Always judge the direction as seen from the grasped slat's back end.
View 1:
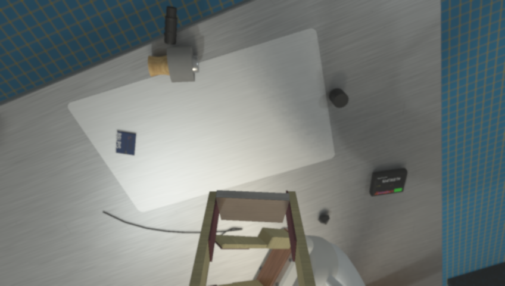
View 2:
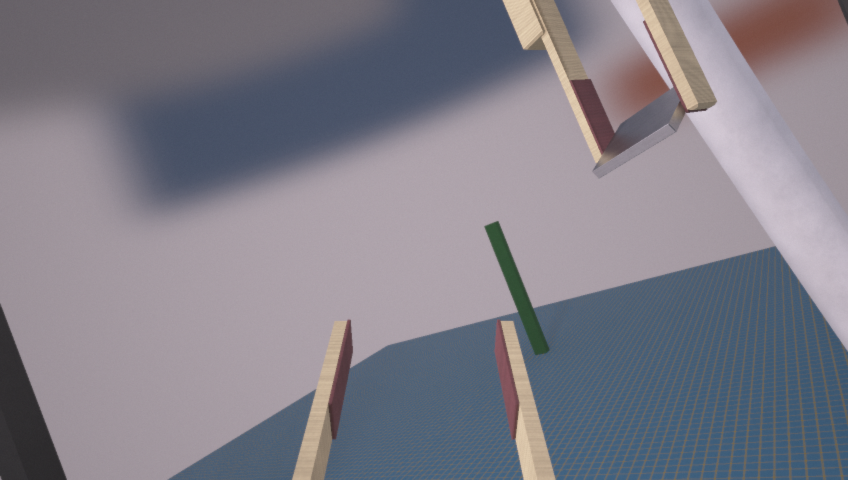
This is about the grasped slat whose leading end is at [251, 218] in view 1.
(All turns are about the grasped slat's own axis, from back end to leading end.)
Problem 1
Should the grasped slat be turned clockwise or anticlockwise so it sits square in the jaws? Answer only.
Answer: Anticlockwise
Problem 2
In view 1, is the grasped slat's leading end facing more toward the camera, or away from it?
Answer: Away
